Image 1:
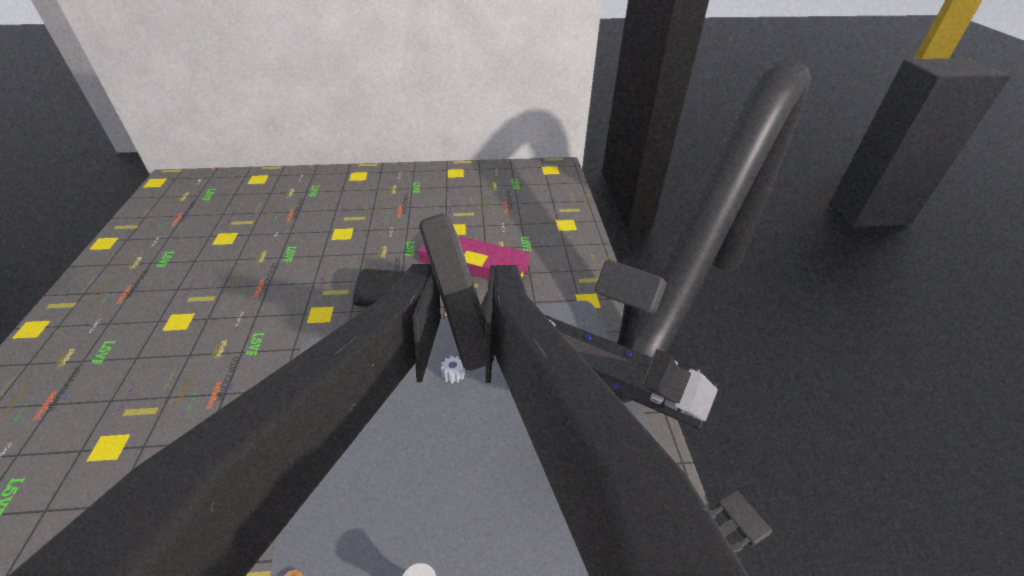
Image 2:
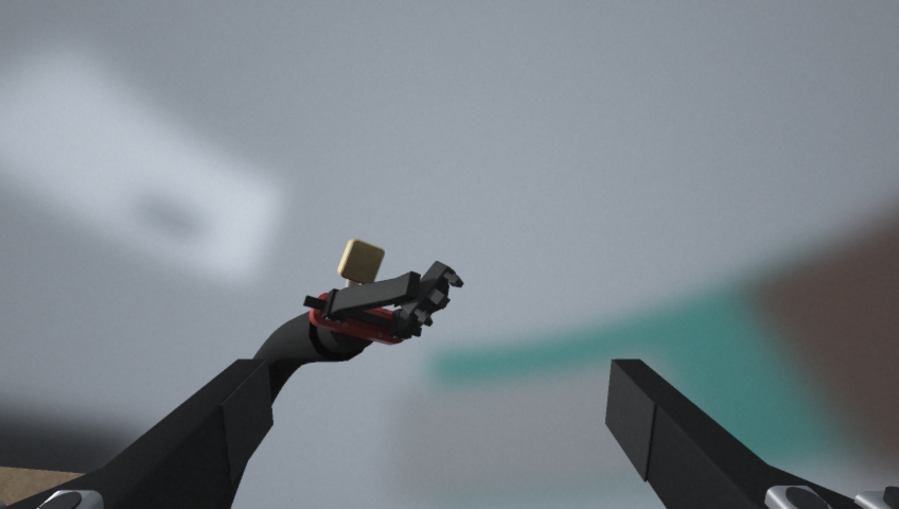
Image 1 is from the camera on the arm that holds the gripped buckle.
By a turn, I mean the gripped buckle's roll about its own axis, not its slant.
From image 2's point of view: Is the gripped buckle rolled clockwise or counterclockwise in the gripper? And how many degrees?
19 degrees clockwise
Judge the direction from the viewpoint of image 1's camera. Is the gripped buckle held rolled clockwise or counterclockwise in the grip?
Counterclockwise
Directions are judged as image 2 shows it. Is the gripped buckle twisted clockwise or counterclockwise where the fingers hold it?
Clockwise
